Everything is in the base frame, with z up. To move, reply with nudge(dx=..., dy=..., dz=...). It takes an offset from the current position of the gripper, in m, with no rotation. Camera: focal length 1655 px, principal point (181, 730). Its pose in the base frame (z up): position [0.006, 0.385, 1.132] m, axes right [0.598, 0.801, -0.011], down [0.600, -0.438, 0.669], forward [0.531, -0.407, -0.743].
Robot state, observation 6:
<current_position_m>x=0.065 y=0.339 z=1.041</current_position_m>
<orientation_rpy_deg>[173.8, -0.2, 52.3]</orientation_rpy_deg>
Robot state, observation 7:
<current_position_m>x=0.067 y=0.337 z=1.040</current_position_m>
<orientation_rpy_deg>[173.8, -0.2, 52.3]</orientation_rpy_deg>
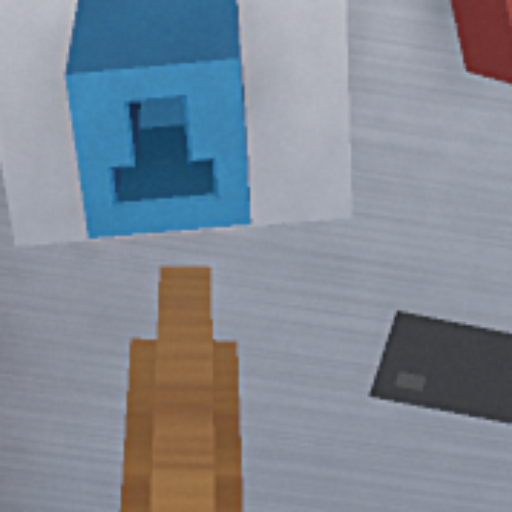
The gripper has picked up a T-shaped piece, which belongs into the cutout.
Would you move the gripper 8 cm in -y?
nudge(dx=0.000, dy=-0.080, dz=0.000)
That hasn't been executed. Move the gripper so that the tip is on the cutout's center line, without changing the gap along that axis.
nudge(dx=0.000, dy=-0.004, dz=0.000)
